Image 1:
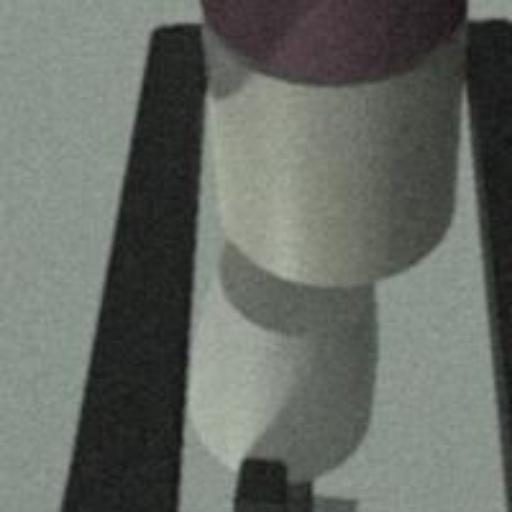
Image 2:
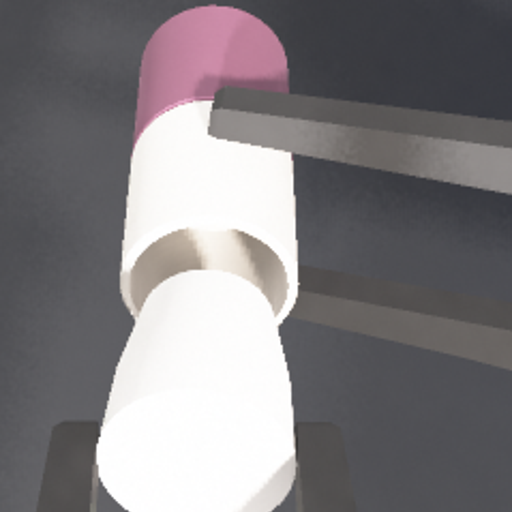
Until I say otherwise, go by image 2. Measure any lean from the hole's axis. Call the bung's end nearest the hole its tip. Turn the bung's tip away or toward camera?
toward
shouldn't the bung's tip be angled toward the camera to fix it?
yes
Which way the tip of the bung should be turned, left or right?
It should be turned to the left.
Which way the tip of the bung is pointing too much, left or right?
It points too much to the right.
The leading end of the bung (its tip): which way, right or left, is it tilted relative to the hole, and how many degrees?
Right, 2°
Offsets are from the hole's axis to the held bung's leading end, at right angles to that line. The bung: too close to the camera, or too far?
Too close
